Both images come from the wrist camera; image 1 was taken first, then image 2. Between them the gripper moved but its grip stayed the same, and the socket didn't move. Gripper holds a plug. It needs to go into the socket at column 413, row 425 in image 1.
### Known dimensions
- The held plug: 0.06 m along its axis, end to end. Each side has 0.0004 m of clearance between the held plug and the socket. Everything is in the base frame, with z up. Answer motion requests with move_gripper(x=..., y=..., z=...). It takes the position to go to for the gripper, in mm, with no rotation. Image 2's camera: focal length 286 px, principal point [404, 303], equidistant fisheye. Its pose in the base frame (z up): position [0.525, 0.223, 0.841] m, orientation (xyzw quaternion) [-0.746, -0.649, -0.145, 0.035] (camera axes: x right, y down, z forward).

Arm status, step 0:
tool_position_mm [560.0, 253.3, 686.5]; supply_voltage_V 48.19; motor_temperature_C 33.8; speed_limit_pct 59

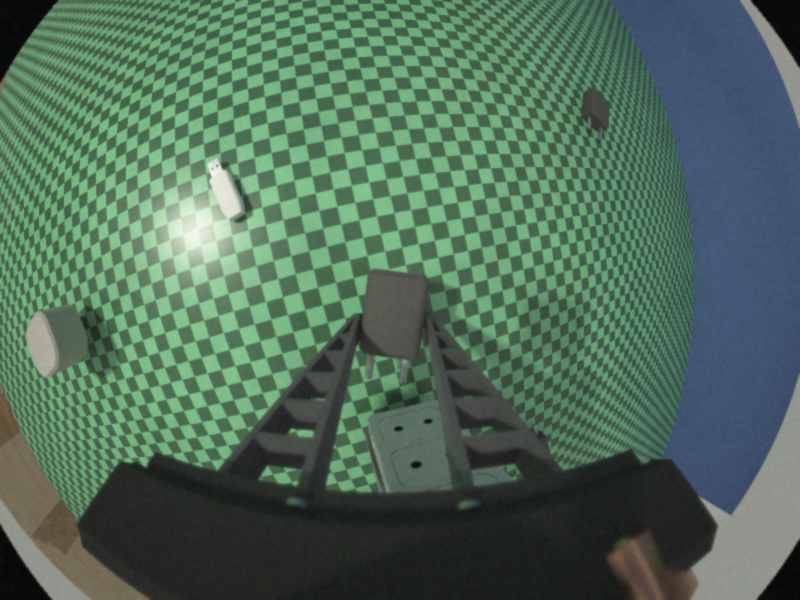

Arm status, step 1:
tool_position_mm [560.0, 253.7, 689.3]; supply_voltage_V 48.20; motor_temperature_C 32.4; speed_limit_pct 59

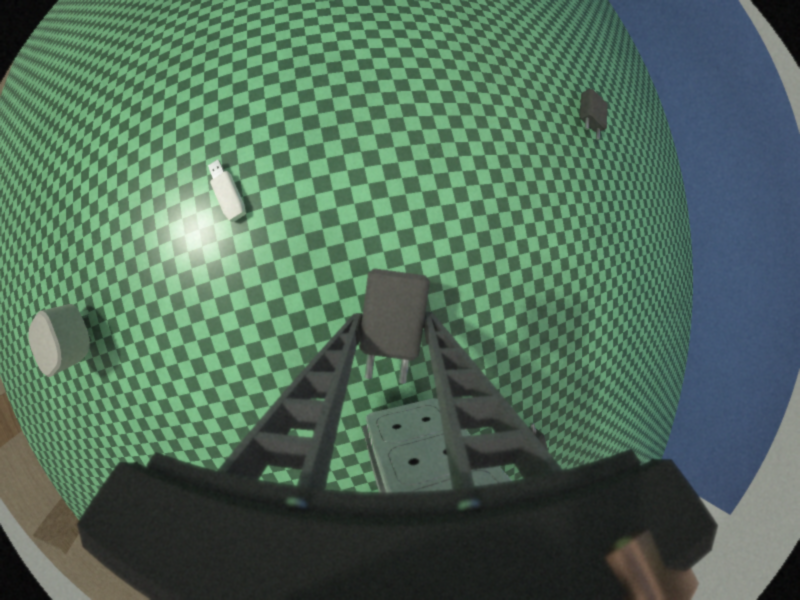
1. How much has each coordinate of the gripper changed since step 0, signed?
[0.0, 0.4, 2.8]

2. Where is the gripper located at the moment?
[560.0, 253.7, 689.3]
